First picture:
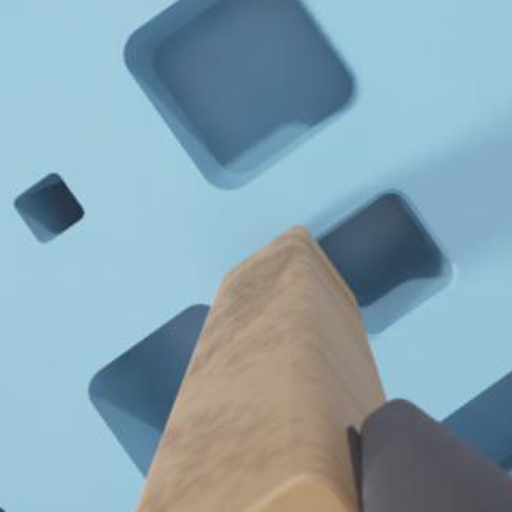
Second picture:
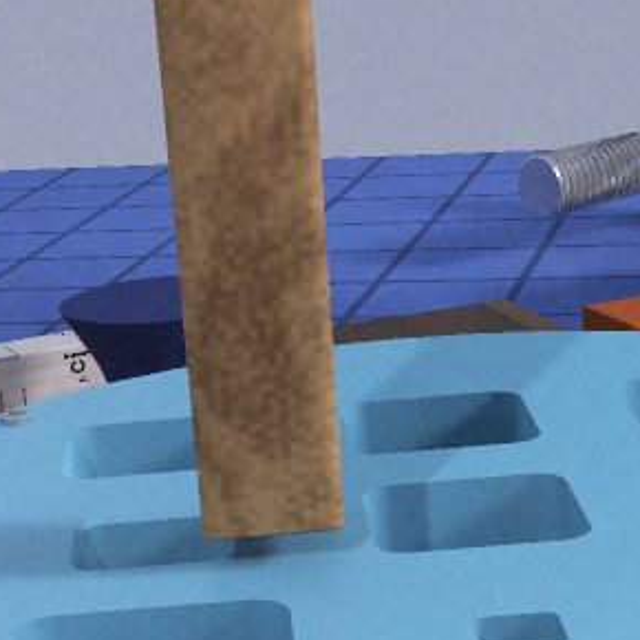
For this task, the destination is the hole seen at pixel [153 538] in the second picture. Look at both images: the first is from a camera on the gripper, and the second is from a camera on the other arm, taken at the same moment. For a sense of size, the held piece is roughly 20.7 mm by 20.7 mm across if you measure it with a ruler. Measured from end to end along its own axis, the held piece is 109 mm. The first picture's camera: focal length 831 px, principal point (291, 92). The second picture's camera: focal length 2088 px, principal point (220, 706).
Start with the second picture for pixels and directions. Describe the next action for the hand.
Shift the held piece 18.2 mm left and 8.1 mm to the far side. Then push it straight in.
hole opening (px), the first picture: (382, 264)
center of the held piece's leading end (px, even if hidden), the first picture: (288, 291)
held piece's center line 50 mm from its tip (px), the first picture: (287, 377)
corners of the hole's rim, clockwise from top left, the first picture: (304, 251), (396, 186), (460, 278), (369, 342)
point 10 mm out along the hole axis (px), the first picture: (388, 275)
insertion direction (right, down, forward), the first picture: [0.00, 0.00, 1.00]
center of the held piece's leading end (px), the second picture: (271, 513)
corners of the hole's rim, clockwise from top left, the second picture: (82, 520), (226, 508), (229, 557), (75, 570)
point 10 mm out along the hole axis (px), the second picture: (147, 476)
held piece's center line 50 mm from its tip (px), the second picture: (245, 173)
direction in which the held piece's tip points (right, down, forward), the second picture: [0.08, 0.91, 0.40]
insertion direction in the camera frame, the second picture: [0.08, 0.91, 0.40]
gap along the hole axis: 5.0 mm
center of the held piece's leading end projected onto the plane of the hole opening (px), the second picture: (274, 545)
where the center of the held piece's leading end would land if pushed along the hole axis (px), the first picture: (288, 285)
